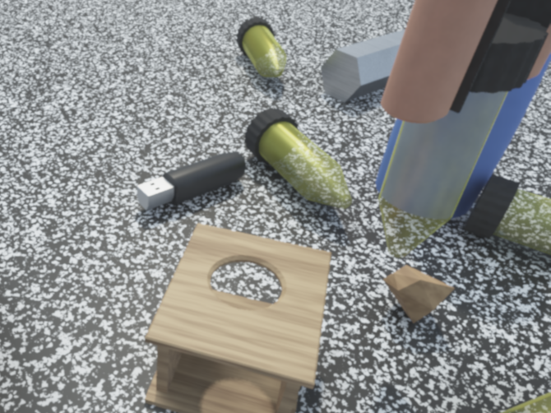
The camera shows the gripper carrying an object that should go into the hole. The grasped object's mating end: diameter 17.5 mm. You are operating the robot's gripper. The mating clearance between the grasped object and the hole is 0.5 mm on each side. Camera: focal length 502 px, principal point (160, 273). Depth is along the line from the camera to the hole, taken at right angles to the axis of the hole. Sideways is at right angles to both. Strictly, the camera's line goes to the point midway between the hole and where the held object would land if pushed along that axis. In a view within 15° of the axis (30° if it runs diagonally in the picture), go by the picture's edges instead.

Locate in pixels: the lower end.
(396, 252)
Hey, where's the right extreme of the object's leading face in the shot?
(405, 254)
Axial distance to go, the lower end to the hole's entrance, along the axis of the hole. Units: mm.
1.2 mm
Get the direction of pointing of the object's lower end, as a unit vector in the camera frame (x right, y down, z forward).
[0.02, 0.74, 0.67]
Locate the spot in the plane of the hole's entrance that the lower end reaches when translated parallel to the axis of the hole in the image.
(395, 256)
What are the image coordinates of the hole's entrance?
(246, 281)
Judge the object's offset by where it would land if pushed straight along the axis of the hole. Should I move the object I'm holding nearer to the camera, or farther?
I should move it nearer.
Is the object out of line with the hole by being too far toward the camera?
No
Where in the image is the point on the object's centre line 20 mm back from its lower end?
(420, 190)
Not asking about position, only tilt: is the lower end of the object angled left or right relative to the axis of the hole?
Right
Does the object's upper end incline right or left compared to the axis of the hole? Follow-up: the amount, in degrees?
Left, 2.9°
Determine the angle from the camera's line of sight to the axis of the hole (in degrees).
46.7°
